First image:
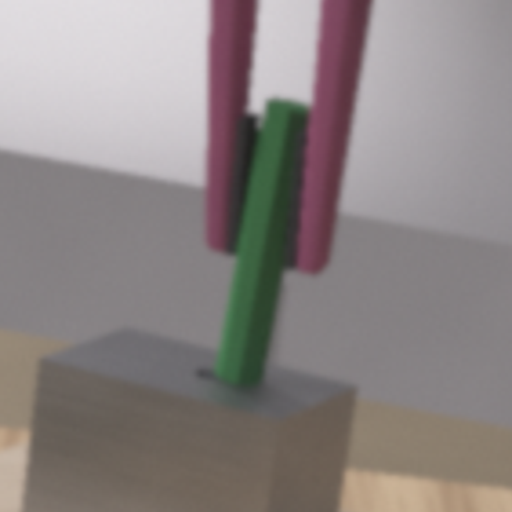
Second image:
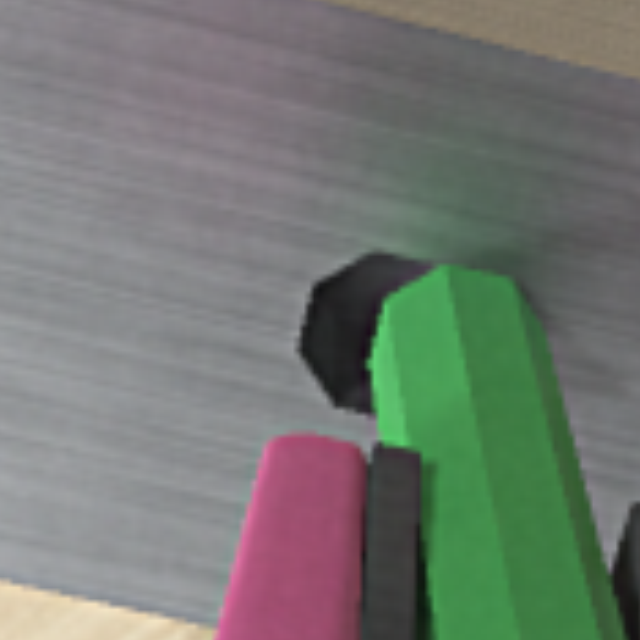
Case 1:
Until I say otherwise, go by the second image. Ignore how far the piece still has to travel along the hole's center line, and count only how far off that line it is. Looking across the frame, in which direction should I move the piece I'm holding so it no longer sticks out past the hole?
To the left.
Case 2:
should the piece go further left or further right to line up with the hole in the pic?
further left
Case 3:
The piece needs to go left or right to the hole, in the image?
Left
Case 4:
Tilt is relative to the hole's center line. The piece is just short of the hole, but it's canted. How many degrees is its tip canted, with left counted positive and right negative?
+3°
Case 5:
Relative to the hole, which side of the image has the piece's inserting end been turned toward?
Left
